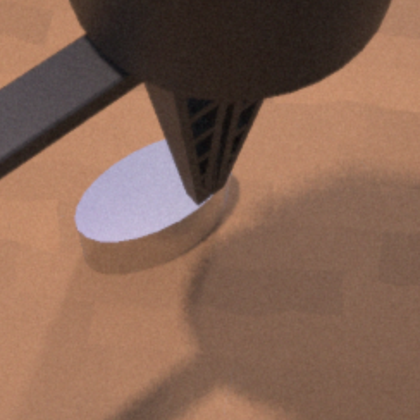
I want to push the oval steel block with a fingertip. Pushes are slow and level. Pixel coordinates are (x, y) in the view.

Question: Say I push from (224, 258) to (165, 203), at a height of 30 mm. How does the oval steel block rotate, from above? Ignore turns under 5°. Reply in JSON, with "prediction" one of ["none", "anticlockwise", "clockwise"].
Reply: {"prediction": "none"}
